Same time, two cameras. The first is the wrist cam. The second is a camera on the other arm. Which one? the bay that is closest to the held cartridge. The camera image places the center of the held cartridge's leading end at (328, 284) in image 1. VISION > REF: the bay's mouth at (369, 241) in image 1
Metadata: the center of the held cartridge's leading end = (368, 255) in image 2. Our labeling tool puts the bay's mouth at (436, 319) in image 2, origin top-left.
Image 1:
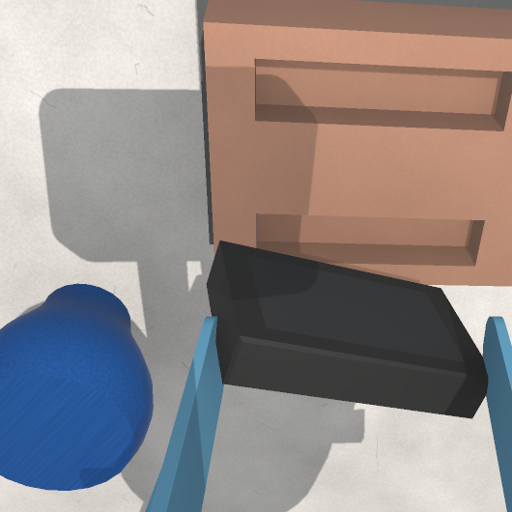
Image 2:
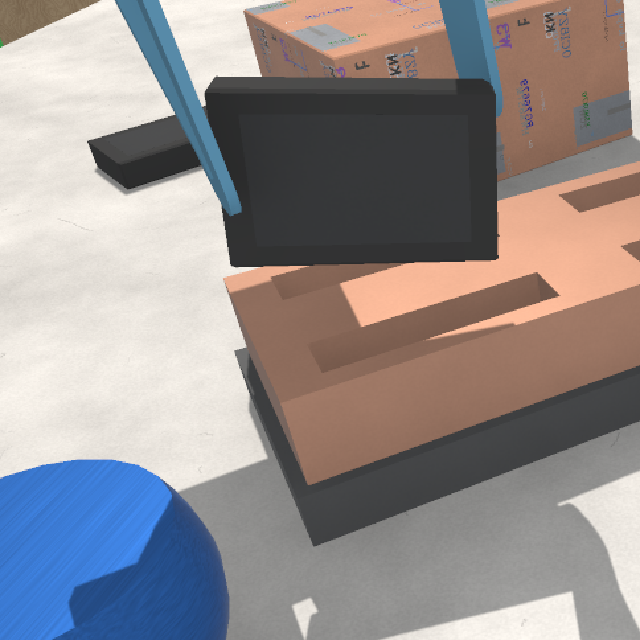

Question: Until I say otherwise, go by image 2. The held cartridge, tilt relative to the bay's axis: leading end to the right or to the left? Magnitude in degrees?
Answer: left, 8 deg
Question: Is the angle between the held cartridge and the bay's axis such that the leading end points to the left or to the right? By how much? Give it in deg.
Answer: left, 8 deg
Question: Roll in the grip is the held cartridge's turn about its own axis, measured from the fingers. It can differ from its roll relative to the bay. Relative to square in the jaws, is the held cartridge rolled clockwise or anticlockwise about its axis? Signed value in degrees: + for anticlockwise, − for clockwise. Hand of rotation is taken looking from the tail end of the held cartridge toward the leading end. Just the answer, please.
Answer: -21
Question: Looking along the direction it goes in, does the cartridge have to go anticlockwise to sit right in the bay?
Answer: Yes
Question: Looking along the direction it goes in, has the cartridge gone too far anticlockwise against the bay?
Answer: No
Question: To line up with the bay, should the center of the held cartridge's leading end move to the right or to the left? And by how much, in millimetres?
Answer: right, 11.9 mm
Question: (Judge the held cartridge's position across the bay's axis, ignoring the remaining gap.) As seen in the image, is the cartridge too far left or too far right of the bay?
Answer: Too far left
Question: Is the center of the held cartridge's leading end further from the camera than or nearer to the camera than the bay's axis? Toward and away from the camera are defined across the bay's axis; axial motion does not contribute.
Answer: nearer
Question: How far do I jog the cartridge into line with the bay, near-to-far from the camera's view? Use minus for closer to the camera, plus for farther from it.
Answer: +2.3 mm
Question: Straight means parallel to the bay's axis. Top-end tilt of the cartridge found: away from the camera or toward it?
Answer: The top end is tilted 5° away from the camera.
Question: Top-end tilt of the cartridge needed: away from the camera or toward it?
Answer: The top end needs tilting 5° toward the camera.
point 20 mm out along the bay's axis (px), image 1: (377, 283)
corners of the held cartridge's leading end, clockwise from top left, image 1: (221, 242), (436, 288), (420, 321), (210, 280)
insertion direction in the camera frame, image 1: [-0.08, -0.64, 0.76]
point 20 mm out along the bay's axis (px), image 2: (420, 245)
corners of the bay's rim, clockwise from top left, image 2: (306, 344), (536, 272), (560, 295), (322, 373)
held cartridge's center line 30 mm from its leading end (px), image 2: (357, 123)
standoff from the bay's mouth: 21.2 mm
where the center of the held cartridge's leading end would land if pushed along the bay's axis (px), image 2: (388, 334)
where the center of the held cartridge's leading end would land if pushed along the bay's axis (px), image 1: (324, 238)
